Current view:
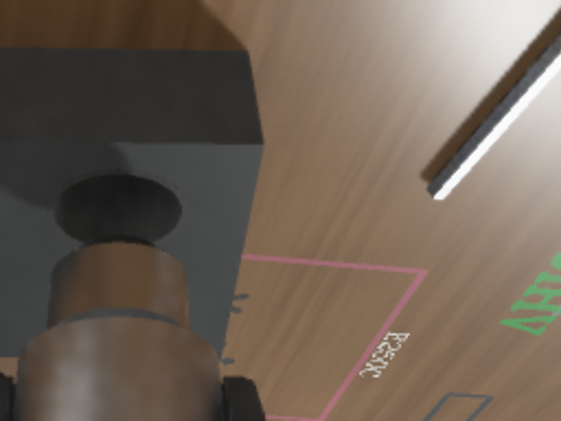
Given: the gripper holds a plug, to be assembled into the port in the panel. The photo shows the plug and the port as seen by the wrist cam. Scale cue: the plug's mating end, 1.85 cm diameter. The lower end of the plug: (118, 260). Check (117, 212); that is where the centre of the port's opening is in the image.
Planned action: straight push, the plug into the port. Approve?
Yes. It's lined up and straight, so guide it straight in.
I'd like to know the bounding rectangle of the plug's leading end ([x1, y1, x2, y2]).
[72, 234, 164, 284]
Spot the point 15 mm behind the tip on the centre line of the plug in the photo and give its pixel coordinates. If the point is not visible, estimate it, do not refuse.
(118, 375)
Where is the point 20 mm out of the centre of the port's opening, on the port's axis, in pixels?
(117, 355)
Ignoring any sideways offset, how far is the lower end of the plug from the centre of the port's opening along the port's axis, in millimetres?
7.4 mm
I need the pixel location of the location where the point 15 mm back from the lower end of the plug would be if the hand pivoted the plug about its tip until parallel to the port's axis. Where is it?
(118, 375)
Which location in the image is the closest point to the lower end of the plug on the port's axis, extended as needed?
(117, 260)
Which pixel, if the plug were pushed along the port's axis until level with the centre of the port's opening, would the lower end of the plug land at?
(118, 212)
